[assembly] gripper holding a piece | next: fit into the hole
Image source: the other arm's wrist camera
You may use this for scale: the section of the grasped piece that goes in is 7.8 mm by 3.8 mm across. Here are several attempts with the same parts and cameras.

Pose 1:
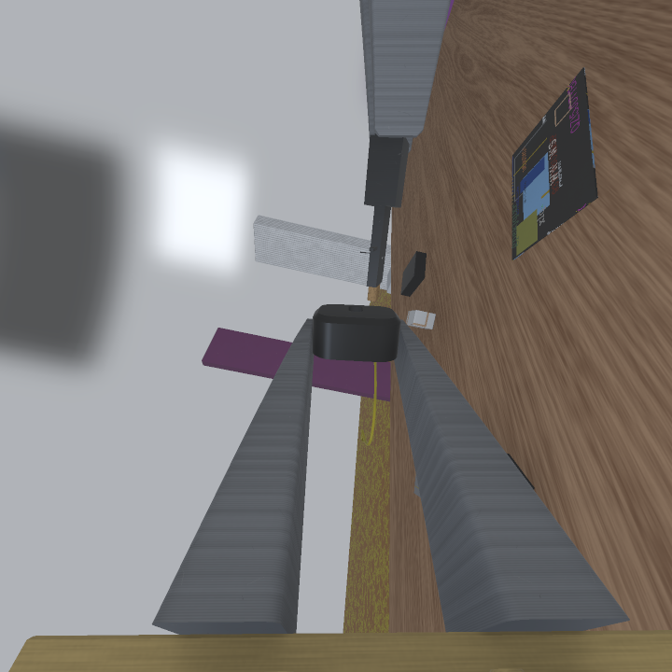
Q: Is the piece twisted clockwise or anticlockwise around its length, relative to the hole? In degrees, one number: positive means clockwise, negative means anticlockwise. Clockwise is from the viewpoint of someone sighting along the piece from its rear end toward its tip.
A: +17
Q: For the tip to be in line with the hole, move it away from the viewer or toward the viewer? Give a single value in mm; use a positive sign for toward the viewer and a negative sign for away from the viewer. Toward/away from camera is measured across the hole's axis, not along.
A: +9.6
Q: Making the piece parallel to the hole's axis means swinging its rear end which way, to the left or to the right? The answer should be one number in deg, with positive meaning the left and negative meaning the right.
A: +2
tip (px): (372, 299)
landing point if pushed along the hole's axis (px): (372, 304)
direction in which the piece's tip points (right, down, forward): [-0.06, 0.92, 0.39]

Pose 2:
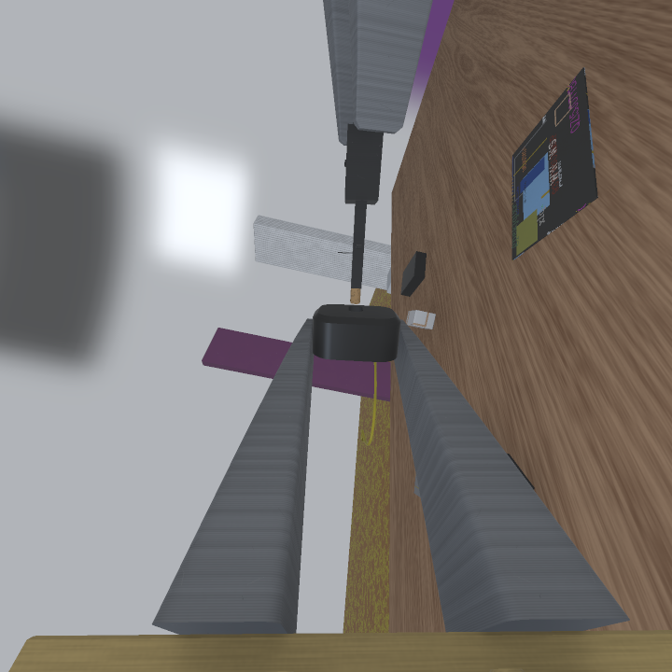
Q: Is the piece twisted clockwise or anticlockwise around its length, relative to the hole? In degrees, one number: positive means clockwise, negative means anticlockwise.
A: 0
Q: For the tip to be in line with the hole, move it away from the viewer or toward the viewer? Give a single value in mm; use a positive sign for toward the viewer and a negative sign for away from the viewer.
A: +0.2
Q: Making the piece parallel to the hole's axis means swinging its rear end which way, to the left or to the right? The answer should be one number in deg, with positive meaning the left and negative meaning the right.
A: 0
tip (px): (355, 301)
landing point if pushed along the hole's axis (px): (354, 308)
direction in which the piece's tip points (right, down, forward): [-0.03, 0.94, 0.33]

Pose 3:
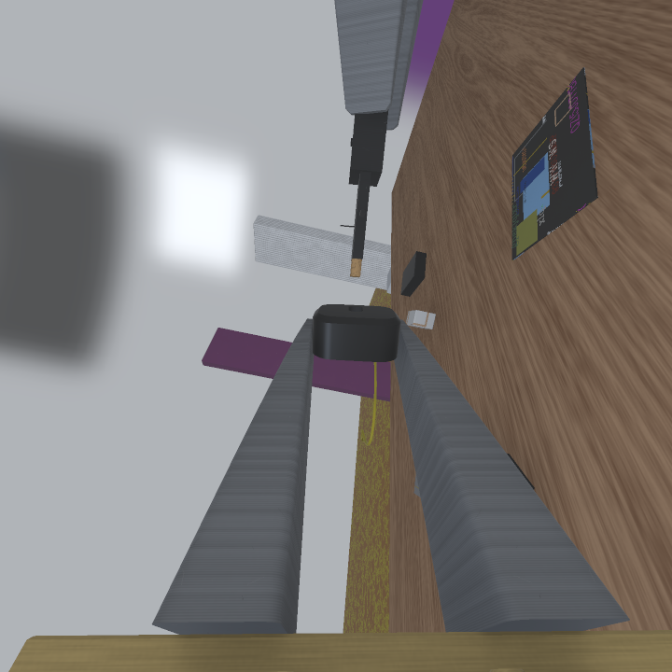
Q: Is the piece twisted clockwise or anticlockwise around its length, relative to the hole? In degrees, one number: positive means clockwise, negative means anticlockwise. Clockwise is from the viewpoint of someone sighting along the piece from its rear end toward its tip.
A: -1
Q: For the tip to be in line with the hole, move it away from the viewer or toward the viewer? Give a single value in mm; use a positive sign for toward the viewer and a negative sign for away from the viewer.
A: +2.0
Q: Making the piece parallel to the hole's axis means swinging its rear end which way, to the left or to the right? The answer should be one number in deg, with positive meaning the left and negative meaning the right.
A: +2
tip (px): (355, 276)
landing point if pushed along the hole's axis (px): (353, 307)
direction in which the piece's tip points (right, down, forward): [-0.09, 0.98, 0.15]

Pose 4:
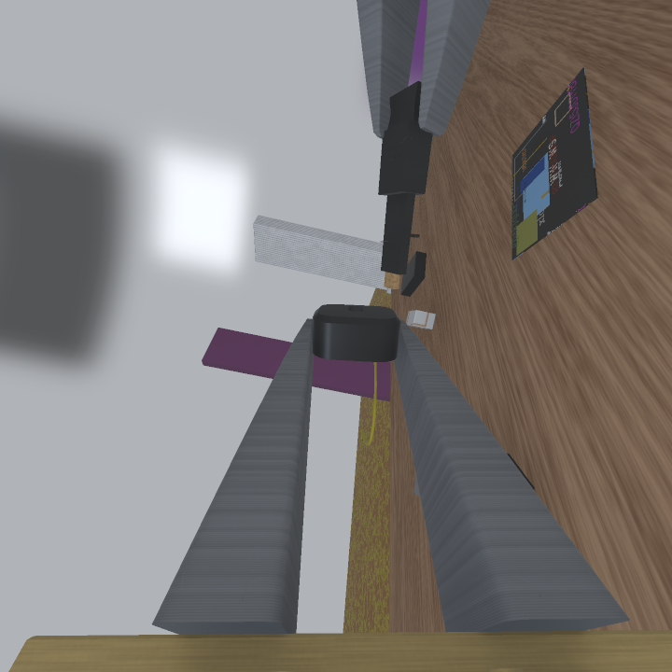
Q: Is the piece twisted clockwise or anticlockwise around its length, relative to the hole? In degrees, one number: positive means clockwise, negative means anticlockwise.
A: -30
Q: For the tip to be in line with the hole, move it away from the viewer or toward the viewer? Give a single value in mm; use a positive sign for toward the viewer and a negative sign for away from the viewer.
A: +13.4
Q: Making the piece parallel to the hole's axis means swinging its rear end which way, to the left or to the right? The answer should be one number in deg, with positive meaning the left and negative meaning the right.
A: 0
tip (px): (391, 287)
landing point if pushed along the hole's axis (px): (389, 303)
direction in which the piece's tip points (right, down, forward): [-0.03, 0.94, 0.35]

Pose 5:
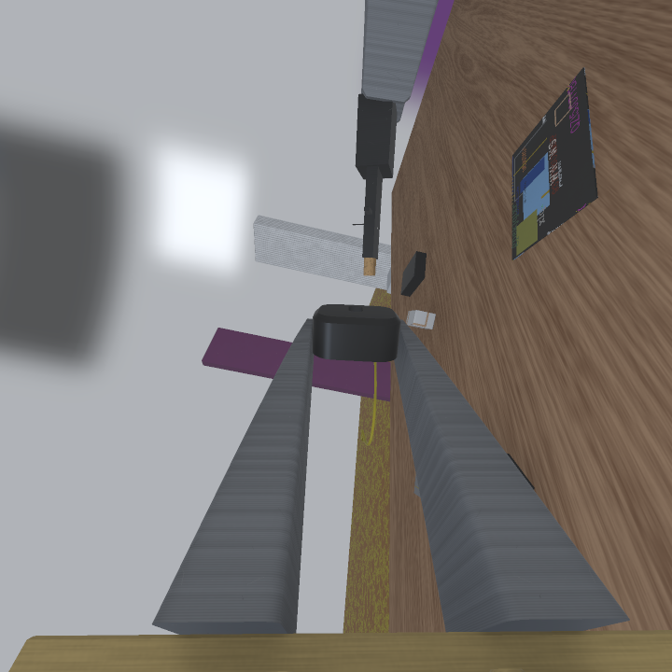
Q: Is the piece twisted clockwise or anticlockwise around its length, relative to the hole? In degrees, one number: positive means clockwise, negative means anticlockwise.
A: +14
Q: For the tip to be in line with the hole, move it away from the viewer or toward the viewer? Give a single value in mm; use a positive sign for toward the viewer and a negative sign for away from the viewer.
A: -0.1
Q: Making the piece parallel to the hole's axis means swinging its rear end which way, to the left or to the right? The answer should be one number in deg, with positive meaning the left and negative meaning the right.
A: -1
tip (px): (369, 275)
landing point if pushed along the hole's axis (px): (366, 309)
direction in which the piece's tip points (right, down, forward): [-0.03, 0.98, 0.21]

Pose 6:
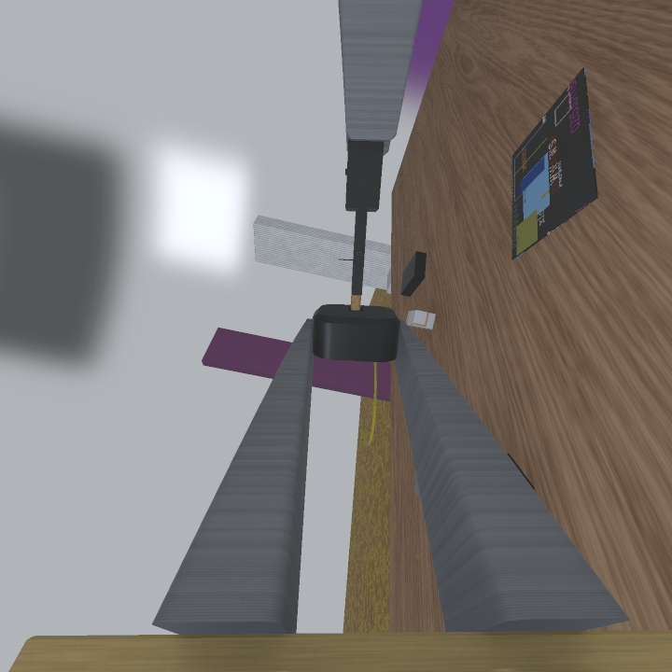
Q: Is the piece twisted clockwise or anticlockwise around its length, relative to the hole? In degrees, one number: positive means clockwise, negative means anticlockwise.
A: 0
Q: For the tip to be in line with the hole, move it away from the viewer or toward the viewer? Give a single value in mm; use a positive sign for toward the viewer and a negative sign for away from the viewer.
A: +0.2
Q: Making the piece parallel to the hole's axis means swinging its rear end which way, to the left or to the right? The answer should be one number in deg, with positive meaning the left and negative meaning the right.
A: 0
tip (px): (355, 308)
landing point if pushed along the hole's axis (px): (355, 308)
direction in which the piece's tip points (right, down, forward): [-0.04, 0.94, 0.33]

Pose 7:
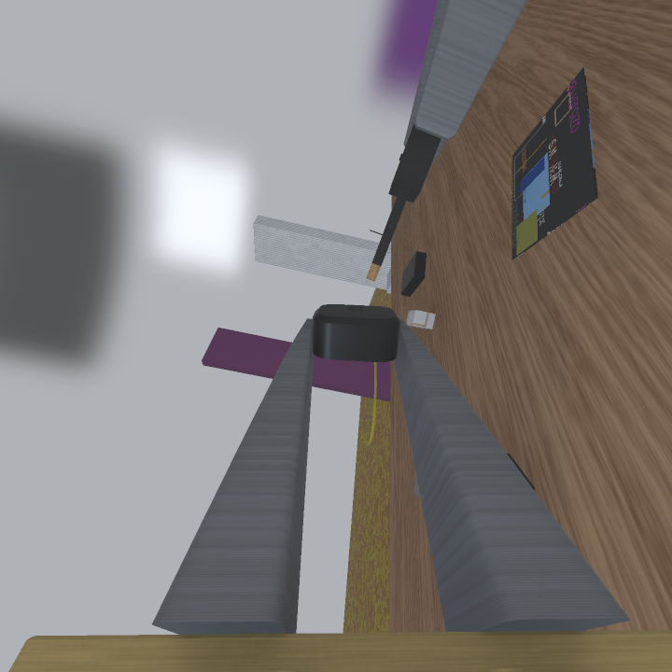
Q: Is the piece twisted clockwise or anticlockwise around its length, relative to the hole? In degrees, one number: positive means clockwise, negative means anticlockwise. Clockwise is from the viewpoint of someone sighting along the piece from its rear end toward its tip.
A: +4
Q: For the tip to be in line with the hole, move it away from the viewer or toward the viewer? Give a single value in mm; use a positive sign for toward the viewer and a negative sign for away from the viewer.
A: +11.6
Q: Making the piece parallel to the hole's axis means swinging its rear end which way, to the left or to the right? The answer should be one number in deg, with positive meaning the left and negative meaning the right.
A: +17
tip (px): (370, 279)
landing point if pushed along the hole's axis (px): (368, 303)
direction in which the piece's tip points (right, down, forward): [-0.34, 0.92, 0.20]

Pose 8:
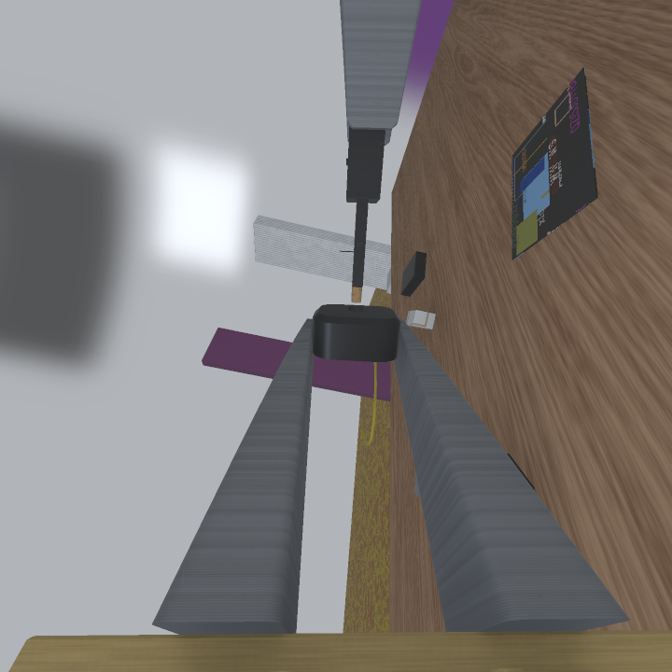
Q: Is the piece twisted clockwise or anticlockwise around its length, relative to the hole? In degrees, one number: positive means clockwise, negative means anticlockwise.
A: 0
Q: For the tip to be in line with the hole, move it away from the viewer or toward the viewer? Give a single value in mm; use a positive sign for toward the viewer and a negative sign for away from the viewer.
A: 0.0
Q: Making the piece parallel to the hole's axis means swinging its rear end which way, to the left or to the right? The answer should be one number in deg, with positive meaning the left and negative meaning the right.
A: 0
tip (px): (356, 300)
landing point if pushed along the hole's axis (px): (355, 308)
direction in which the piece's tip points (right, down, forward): [-0.04, 0.94, 0.33]
